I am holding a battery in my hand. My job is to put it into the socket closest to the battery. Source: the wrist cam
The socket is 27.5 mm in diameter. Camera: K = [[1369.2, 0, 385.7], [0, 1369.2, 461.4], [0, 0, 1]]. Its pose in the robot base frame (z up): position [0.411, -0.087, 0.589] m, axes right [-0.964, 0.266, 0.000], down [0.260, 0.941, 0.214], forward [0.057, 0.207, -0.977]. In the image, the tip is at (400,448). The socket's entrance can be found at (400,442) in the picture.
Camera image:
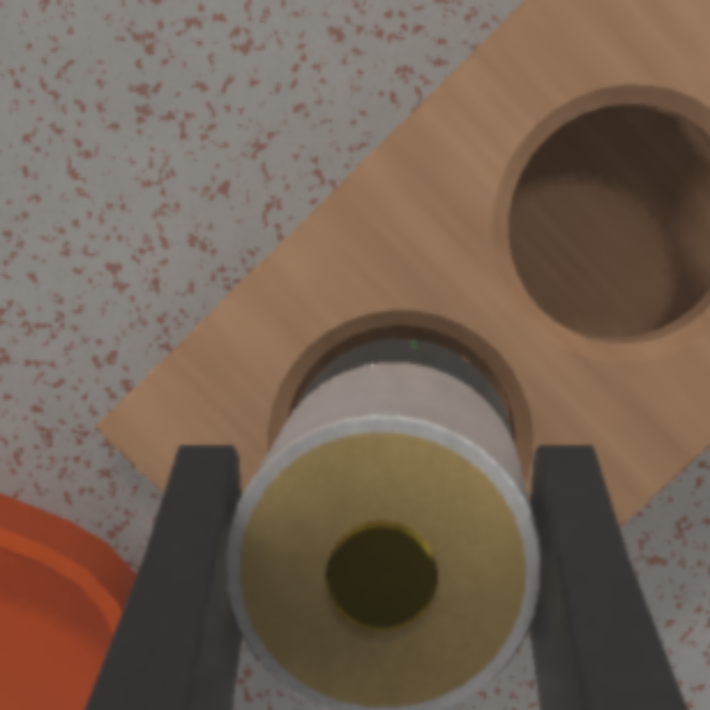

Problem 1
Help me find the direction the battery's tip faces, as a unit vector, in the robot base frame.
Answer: [-0.04, 0.01, -1.00]

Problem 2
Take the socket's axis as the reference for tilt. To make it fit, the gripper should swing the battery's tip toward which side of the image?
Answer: Left

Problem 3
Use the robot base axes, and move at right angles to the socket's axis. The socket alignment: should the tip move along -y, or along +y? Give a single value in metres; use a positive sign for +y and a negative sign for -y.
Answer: -0.0002

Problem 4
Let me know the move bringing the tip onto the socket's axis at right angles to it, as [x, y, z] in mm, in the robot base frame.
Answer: [-0.1, -0.2, 0.0]

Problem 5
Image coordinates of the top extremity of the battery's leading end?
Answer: (400,337)

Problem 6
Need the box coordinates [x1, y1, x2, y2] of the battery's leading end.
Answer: [291, 338, 511, 554]

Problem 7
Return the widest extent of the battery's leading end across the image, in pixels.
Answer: 222 px

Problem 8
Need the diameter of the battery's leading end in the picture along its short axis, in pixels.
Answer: 215 px

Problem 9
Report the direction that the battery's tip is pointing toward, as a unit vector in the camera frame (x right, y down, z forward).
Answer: [0.04, -0.21, 0.98]

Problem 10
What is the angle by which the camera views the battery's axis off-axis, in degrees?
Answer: 12°

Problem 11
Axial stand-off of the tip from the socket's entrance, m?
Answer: Unclear when looking along the axis: about 0.0000 to 0.0170 m. A look from the side would settle it.

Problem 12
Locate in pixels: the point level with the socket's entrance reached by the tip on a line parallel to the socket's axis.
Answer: (400,444)

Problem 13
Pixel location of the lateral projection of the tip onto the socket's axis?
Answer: (400,446)
